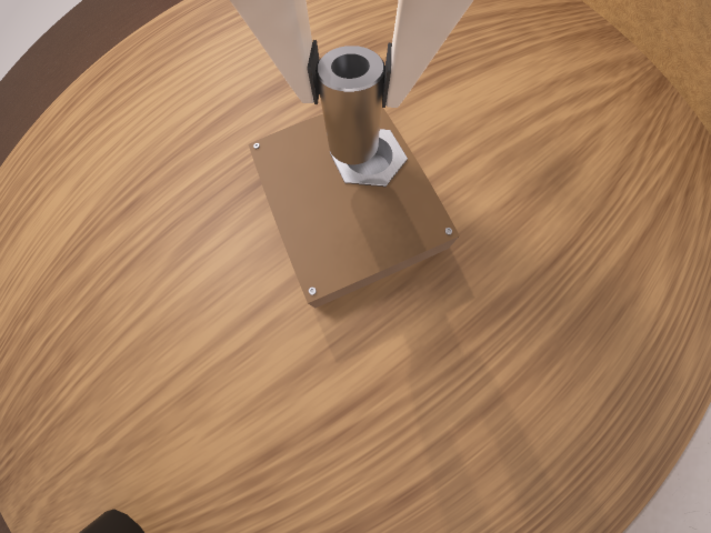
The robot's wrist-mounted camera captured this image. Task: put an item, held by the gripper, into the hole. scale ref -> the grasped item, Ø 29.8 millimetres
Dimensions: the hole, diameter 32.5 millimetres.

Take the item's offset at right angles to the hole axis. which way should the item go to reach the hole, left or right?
right
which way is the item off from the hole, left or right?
left
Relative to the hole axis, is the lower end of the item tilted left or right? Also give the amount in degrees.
0°
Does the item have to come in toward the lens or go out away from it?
out
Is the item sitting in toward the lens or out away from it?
in
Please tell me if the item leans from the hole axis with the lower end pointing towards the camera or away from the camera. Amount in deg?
Away, 3°
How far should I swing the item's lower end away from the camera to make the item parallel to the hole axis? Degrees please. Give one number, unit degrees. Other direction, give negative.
-3
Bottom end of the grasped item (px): (353, 143)
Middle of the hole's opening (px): (368, 154)
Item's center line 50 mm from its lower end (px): (351, 89)
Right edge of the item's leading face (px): (378, 143)
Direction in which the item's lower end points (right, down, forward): [-0.01, 0.16, 0.99]
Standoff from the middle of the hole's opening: 21.4 mm
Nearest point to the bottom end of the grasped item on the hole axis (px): (368, 135)
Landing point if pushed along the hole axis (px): (354, 161)
